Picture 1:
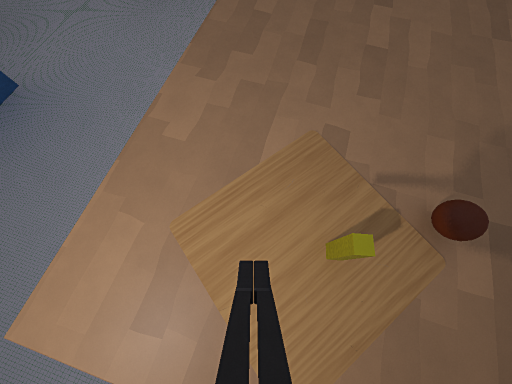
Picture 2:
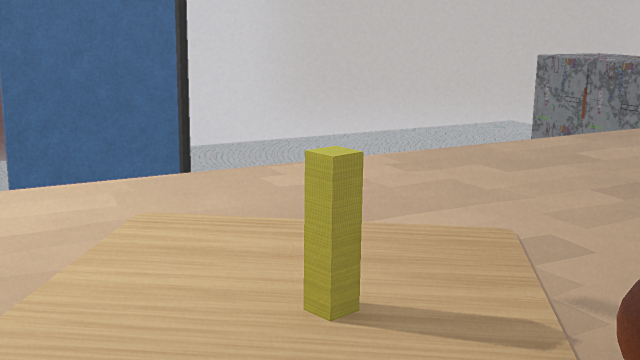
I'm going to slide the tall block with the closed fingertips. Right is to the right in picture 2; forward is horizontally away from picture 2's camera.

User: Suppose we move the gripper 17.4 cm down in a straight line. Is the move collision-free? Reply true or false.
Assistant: true
